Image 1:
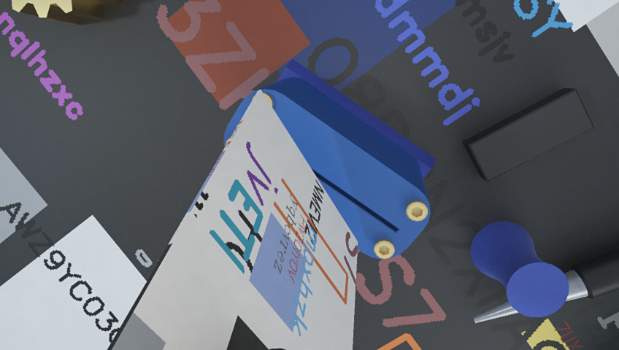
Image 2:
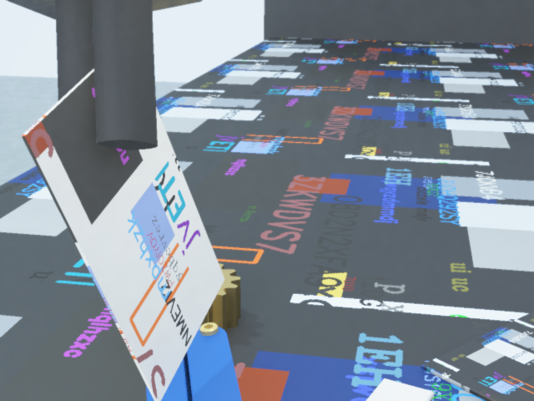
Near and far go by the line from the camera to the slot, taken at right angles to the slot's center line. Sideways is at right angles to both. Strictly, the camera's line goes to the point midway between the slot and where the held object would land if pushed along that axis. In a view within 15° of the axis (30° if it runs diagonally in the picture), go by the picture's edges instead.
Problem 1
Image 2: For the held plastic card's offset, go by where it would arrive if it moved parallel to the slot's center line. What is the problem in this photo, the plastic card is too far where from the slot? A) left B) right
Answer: B
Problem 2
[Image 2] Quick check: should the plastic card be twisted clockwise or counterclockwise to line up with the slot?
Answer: counterclockwise
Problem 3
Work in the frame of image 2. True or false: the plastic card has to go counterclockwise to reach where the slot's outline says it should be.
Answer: True.
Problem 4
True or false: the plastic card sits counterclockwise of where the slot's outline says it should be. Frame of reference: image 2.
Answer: False.
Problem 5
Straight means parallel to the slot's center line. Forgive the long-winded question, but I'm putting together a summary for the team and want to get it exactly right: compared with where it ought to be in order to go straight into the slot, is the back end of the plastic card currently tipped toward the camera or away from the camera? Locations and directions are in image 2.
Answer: Toward
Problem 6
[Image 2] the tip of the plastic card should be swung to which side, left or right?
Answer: left
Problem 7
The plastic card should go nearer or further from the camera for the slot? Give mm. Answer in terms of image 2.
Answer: Nearer, 4.3 mm.
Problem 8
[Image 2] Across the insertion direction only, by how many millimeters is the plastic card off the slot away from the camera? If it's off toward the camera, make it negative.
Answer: +4.3 mm
